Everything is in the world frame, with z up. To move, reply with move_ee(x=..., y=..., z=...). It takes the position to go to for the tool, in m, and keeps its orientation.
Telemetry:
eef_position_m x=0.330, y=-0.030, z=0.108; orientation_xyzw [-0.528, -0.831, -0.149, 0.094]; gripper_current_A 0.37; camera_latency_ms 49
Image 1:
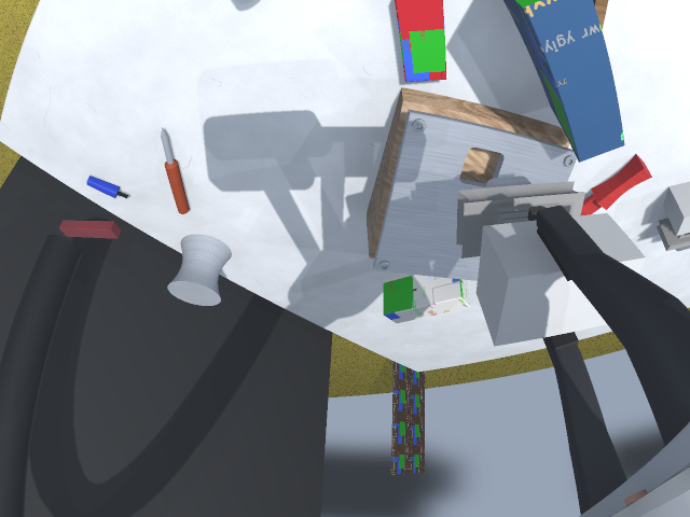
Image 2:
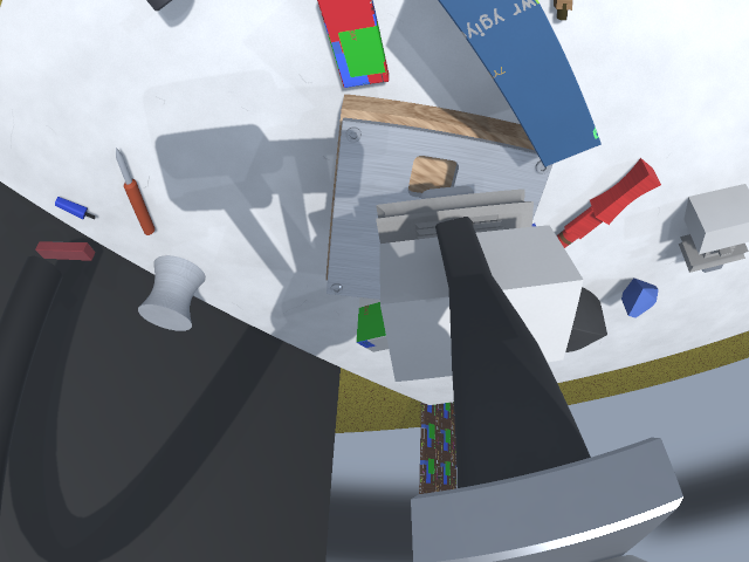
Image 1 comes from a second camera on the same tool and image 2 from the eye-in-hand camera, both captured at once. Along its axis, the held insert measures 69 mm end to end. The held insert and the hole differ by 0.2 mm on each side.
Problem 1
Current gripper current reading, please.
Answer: 0.37 A
